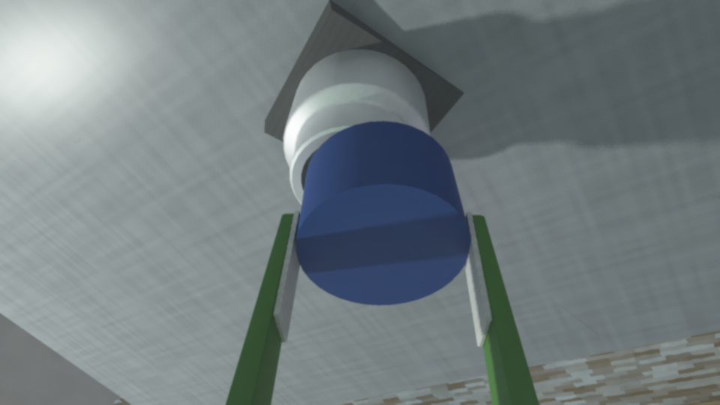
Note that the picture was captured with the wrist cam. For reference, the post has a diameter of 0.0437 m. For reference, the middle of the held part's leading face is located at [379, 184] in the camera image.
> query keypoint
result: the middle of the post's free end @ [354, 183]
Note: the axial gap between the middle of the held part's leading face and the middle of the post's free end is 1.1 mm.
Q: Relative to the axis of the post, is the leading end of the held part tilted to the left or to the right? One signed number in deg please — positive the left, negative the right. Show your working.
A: Leading end at [379, 184]
30 mm back along its center line: [382, 251]
If it were straight, that would be at [378, 251]
The difference has a component of 4.2 px to the right
At about 3.57 px/mm, that's 4.2 / 3.57 = 1.2 mm
Its tail end leans asin(1.2 / 30) = 2° that way, so its leading end points to the left
Final answer: +2

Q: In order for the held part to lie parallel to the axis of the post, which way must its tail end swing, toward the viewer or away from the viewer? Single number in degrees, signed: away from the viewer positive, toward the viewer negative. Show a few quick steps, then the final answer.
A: If it were straight, the held part would be seen about 39° from end-on
It's seen about 38° from end-on
Its tail end leans 39 - 38 = 1° toward the viewer, so its leading end points away from the viewer
Final answer: +1
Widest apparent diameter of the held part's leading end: 147 px
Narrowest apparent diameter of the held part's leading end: 115 px
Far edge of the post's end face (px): [353, 228]
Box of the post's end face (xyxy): [291, 130, 417, 228]
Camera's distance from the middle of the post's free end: 15.0 cm
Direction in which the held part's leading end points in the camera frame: [0.00, -0.65, 0.76]
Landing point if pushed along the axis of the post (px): [379, 182]
